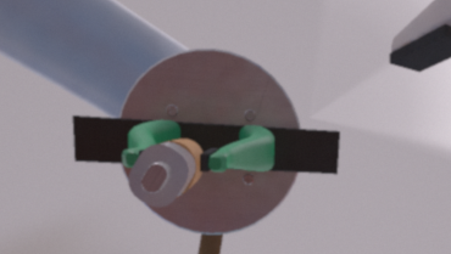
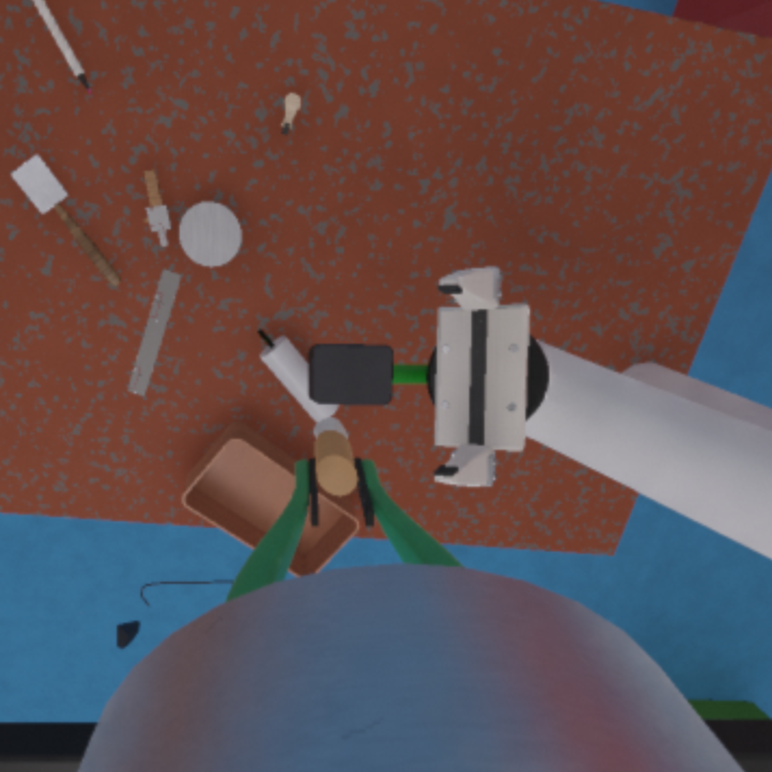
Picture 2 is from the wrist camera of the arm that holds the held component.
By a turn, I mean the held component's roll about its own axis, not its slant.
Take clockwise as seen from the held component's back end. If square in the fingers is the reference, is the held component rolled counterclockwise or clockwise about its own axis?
Counterclockwise
